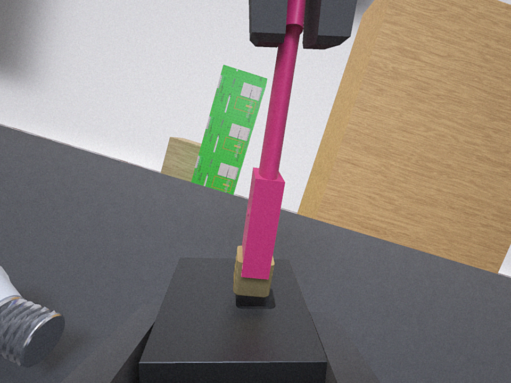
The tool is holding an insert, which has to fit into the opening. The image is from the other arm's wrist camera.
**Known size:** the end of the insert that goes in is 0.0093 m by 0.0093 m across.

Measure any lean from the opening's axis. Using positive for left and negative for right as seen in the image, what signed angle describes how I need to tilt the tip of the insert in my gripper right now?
-5.1°
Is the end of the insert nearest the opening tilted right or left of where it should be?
left
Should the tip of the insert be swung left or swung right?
It should be swung right.
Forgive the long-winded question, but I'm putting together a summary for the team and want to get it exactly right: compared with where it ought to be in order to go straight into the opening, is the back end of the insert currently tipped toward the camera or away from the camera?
Toward
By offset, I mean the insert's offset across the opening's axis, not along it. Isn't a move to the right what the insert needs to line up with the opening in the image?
Yes
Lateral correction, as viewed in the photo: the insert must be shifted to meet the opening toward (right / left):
Right
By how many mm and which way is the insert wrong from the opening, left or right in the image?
1 mm left
